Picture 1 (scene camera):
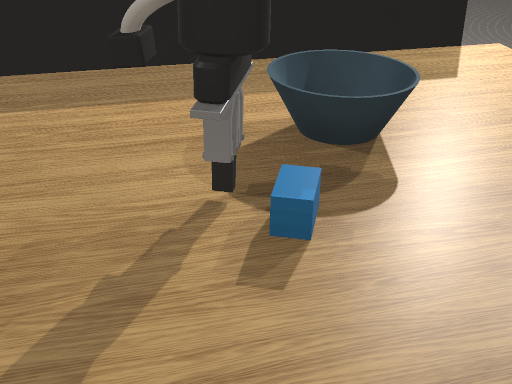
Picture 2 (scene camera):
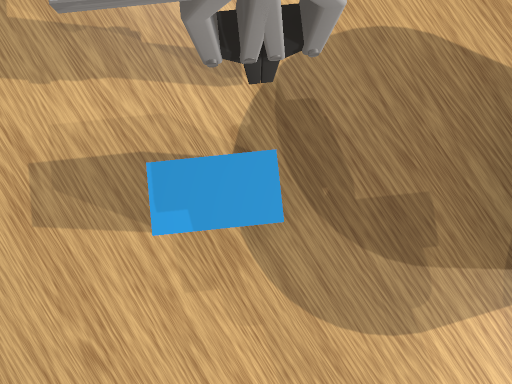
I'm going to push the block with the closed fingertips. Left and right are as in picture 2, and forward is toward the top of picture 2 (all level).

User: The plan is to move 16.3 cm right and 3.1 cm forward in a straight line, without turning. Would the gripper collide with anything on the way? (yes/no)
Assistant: no
